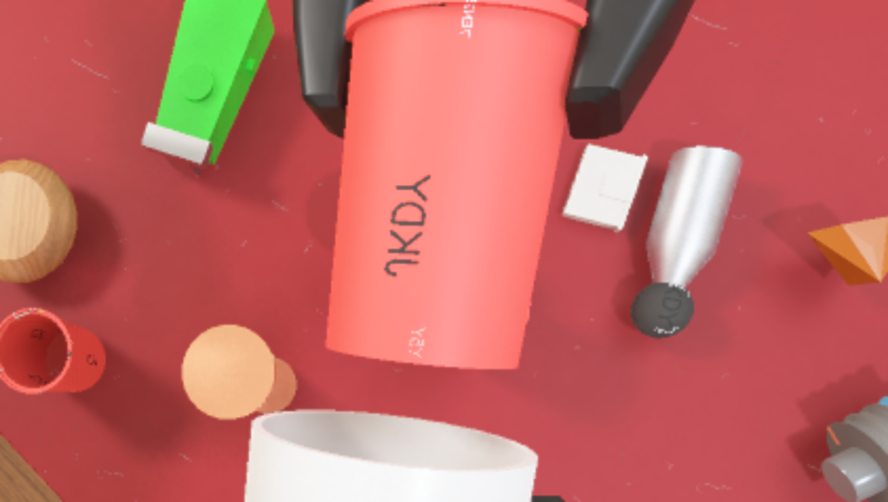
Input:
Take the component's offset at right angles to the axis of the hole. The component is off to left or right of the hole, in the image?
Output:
Right
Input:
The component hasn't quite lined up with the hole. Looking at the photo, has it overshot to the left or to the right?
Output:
It has overshot to the right.
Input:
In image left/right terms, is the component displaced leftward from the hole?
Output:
No
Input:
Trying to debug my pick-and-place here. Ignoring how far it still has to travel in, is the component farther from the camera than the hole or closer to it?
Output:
Farther
